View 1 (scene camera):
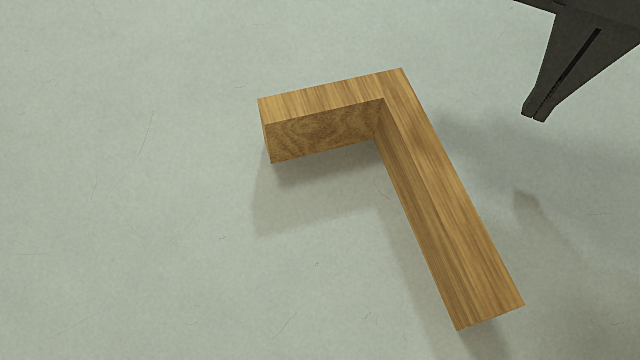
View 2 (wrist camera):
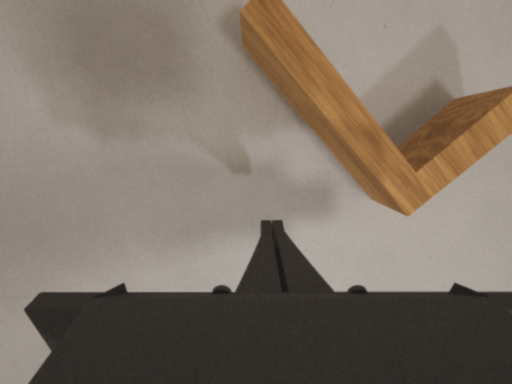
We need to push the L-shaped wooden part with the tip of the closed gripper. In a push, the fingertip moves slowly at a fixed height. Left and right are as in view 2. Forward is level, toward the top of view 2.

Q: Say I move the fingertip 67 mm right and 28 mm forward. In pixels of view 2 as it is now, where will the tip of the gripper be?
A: (417, 168)

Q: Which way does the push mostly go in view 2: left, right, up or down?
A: right

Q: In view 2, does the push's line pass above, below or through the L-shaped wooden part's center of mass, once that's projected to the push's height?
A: Below it

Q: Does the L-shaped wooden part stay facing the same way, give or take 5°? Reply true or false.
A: false

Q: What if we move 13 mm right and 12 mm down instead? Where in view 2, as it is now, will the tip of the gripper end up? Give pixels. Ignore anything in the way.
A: (293, 219)

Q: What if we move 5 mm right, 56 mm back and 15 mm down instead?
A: (275, 306)

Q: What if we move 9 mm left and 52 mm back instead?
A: (252, 320)

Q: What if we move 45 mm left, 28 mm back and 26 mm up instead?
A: (162, 319)

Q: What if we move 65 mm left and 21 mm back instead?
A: (140, 267)
